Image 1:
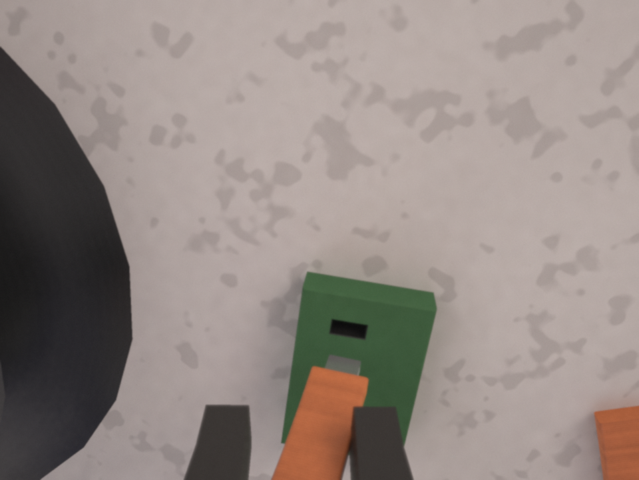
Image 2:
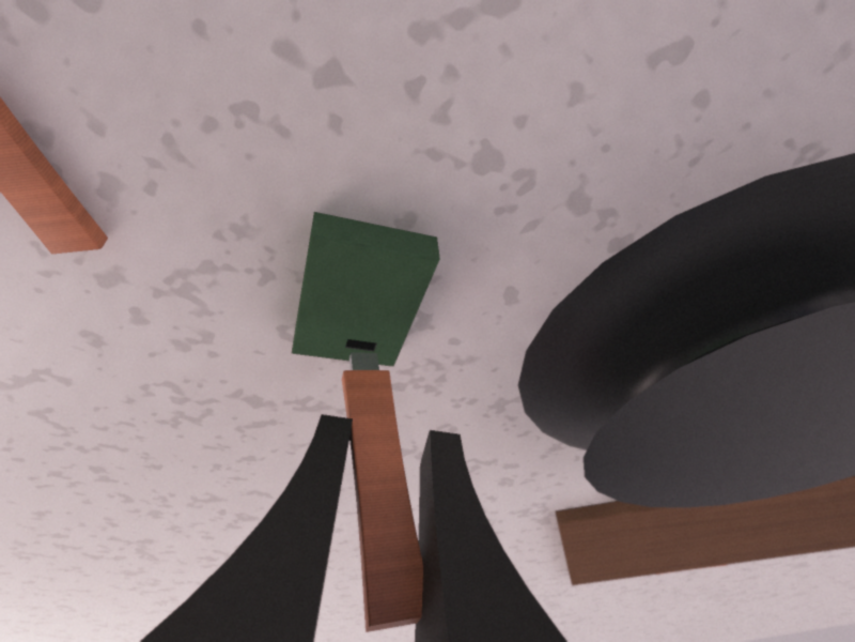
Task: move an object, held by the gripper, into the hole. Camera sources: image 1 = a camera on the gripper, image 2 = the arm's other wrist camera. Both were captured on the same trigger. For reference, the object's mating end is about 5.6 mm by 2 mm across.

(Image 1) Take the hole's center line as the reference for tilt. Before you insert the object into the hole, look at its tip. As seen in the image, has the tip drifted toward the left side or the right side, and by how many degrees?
The right side, 7 degrees
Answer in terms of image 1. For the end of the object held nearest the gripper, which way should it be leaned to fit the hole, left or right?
right
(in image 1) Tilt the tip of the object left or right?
Left
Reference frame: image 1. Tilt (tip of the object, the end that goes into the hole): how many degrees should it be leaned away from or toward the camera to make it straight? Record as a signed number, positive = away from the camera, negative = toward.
3°
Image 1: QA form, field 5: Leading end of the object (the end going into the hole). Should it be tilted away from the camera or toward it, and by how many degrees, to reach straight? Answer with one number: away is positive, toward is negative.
3°
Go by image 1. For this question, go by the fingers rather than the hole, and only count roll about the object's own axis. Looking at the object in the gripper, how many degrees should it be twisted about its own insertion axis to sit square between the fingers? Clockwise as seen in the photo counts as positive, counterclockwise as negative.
-3°
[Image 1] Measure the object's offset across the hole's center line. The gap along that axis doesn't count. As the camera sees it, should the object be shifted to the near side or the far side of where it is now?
the near side
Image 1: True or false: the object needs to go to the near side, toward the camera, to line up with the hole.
True
